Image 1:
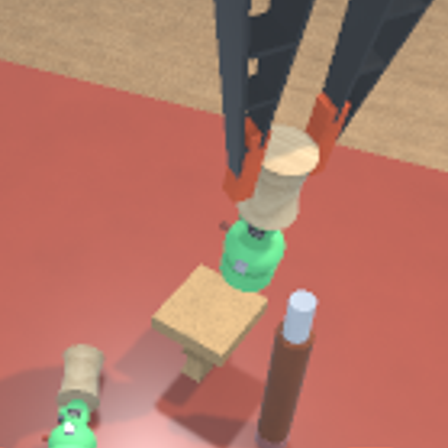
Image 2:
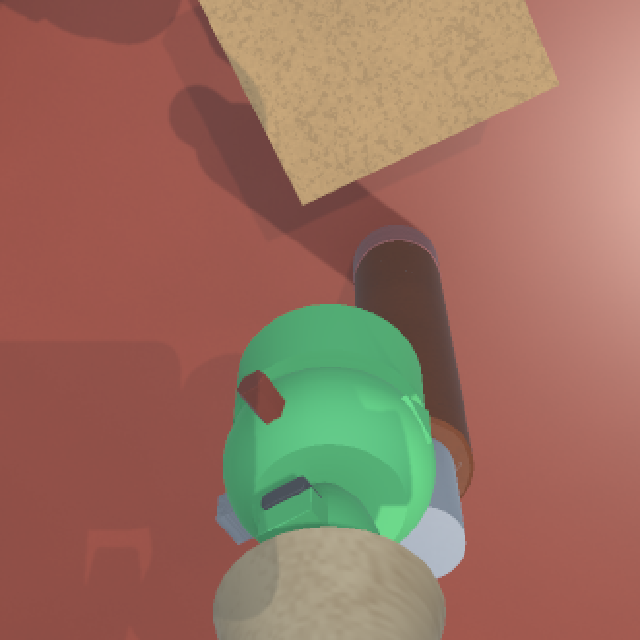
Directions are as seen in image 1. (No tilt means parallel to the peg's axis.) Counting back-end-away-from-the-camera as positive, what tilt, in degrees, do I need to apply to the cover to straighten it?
7 degrees
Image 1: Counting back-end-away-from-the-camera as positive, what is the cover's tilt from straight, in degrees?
-7 degrees
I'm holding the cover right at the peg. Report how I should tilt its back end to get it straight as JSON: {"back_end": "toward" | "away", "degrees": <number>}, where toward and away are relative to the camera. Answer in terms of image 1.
{"back_end": "away", "degrees": 7}
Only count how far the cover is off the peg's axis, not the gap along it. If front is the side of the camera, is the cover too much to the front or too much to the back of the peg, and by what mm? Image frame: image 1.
Too much to the back, 9.5 mm.
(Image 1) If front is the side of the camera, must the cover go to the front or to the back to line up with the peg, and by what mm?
To the front, 9.5 mm.
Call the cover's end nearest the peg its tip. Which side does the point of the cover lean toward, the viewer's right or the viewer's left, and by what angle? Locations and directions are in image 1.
The viewer's left, 7°
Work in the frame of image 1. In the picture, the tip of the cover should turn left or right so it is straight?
right
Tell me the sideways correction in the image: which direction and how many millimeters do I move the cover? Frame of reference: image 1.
Right, 24.3 mm
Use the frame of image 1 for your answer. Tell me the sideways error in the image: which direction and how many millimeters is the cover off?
Left, 24.3 mm
